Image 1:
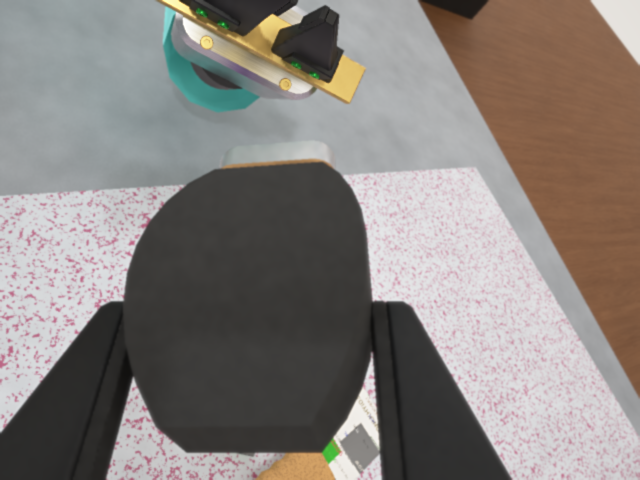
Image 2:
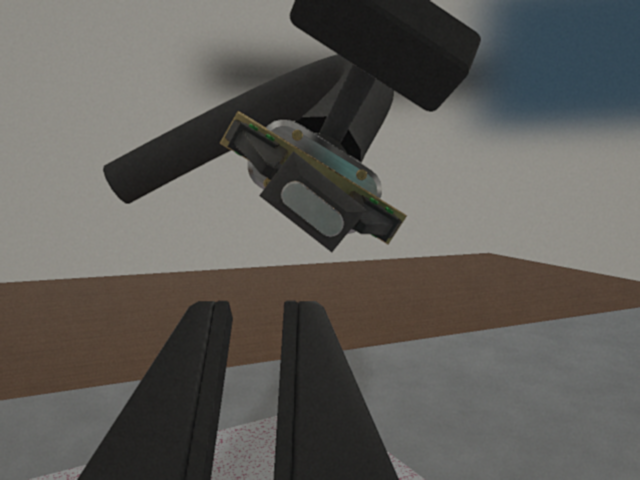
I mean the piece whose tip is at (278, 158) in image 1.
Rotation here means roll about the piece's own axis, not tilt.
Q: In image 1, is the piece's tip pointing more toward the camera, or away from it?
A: Away

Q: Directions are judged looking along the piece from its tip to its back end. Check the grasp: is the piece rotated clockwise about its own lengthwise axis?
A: Yes

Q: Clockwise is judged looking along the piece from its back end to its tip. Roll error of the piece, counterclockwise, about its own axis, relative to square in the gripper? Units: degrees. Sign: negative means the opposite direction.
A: 7

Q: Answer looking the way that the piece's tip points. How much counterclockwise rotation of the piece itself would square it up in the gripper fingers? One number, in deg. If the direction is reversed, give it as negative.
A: -7
